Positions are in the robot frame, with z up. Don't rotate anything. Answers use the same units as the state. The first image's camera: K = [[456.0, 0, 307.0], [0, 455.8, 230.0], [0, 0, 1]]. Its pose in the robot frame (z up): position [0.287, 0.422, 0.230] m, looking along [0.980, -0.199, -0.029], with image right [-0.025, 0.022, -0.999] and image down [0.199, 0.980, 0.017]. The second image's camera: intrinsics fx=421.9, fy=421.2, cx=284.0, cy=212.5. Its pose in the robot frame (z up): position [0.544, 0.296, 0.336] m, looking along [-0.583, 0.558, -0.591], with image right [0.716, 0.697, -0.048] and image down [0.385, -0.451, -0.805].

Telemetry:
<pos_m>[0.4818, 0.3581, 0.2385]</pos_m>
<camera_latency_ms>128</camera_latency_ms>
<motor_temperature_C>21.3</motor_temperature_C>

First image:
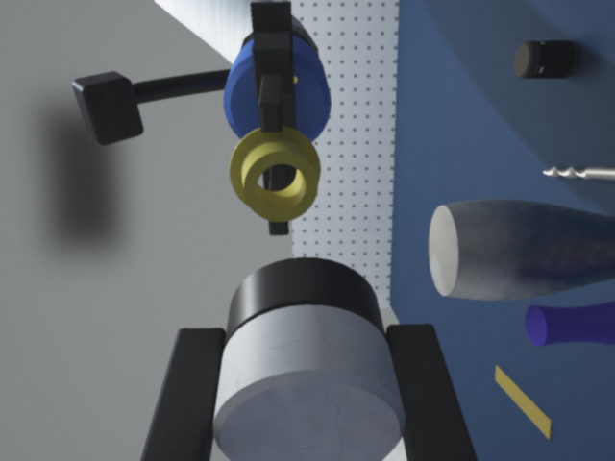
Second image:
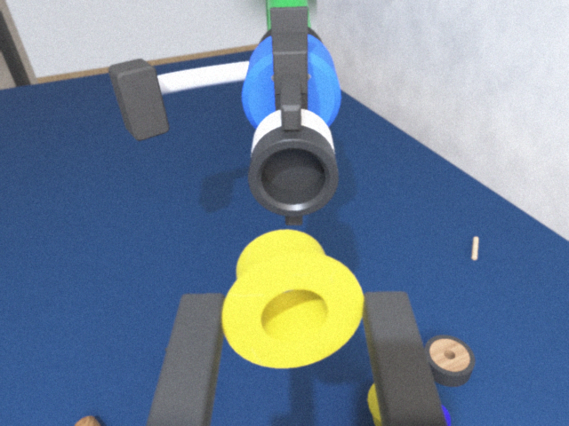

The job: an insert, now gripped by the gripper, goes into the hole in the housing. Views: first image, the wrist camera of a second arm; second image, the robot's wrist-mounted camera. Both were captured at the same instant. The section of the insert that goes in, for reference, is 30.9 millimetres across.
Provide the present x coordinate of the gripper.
0.4818
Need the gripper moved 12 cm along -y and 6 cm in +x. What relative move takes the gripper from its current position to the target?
[0.0600, -0.1200, 0.0000]
